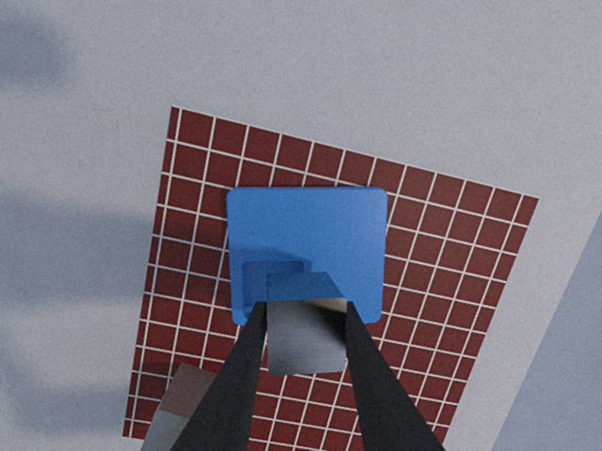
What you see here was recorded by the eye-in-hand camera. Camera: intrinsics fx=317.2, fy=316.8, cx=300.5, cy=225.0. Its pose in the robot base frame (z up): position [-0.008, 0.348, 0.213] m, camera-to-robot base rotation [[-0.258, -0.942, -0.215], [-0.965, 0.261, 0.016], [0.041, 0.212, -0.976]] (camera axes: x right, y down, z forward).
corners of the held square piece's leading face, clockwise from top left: (266, 273), (328, 271), (327, 329), (266, 332)
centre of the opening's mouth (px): (273, 290)
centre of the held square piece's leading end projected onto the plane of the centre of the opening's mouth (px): (296, 289)
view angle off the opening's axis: 24°

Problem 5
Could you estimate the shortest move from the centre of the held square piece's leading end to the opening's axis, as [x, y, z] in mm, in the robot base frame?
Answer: [3.7, 15.3, 0.0]

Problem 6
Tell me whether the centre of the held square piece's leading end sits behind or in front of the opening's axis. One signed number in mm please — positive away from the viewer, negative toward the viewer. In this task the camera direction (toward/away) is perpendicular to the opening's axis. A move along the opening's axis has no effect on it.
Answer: -0.8

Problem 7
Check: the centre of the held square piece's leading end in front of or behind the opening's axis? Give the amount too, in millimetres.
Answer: in front, 0.8 mm
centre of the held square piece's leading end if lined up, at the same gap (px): (272, 303)
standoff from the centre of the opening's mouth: 19.1 mm
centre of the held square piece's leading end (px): (297, 302)
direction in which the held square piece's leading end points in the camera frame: [-0.12, -0.14, 0.98]

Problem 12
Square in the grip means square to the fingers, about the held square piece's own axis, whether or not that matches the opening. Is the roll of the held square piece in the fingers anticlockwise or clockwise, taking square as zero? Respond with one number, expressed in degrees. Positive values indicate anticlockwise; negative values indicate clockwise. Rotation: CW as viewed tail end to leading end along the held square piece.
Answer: 0

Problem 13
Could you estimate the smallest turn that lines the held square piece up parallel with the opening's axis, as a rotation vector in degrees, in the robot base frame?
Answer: [-5, -3, 0]
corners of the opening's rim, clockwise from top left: (241, 261), (304, 260), (304, 318), (243, 319)

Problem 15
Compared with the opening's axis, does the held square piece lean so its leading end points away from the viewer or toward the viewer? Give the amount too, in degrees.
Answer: away, 5°

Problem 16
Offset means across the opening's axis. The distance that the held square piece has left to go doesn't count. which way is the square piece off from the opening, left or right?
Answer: right

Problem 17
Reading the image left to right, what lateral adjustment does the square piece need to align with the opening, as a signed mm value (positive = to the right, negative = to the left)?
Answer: -15.7 mm

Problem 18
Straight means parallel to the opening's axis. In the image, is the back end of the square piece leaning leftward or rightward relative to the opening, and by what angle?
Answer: Rightward, 4°

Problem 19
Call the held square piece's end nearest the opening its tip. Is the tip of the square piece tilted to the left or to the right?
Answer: The tip is tilted to the left.

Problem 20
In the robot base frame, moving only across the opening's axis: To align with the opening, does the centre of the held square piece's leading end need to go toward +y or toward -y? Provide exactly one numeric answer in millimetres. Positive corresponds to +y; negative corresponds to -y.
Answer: 15.3
